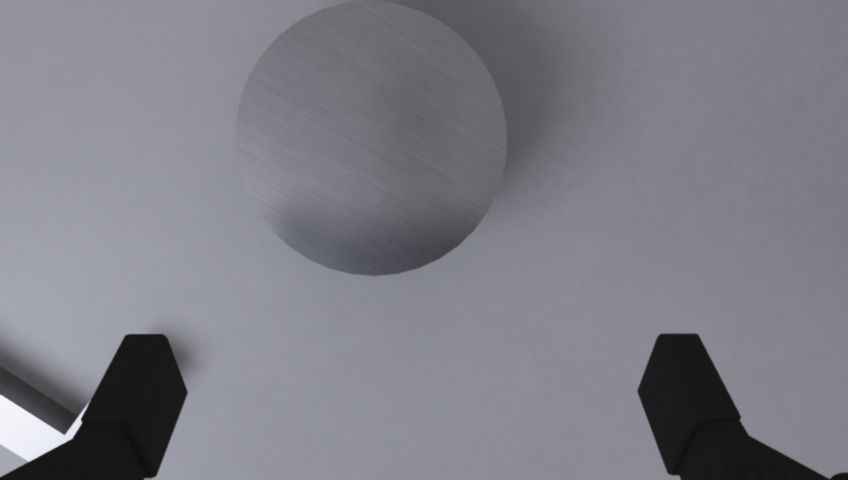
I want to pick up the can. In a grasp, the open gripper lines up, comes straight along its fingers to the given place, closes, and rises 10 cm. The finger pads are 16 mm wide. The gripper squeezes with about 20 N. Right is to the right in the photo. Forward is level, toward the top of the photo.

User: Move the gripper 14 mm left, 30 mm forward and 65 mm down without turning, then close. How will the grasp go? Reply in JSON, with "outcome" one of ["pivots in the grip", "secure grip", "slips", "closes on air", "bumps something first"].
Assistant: {"outcome": "closes on air"}

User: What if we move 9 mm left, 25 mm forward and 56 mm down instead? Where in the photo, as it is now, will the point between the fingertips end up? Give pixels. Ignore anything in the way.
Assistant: [382, 200]

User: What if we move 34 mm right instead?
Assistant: [577, 362]

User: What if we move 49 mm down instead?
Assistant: [414, 291]

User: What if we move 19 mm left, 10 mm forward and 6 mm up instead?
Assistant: [313, 329]
